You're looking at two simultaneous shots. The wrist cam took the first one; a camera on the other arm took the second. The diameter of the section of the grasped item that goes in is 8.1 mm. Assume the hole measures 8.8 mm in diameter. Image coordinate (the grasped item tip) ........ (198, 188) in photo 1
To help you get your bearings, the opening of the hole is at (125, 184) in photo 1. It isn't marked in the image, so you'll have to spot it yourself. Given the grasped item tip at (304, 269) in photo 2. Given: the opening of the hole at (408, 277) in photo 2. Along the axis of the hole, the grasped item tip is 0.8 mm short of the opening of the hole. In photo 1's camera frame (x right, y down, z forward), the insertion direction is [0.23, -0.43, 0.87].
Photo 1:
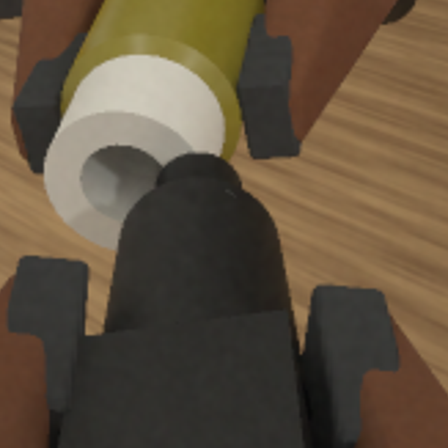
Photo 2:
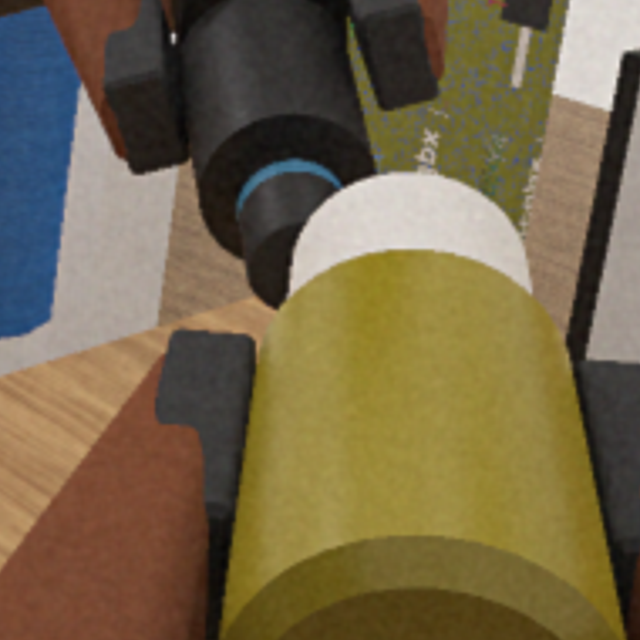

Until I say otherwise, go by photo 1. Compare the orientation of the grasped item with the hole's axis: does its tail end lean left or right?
Right
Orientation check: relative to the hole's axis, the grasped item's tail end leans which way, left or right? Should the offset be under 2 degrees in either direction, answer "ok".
Right
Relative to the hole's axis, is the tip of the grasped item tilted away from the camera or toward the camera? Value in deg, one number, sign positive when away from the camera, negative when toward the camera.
7
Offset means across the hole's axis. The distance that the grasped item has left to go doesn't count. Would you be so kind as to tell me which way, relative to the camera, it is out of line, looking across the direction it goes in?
Toward the camera
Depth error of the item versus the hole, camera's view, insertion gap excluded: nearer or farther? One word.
nearer
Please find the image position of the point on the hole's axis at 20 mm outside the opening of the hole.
(75, 322)
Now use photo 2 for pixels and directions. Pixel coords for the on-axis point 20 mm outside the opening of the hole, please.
(405, 149)
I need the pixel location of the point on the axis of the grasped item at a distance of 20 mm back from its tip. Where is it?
(276, 131)
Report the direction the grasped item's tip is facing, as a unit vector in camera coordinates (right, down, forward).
[0.07, 0.42, -0.90]
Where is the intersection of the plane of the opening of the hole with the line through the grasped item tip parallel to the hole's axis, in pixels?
(303, 276)
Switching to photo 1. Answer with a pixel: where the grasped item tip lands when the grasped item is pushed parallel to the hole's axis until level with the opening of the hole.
(199, 183)
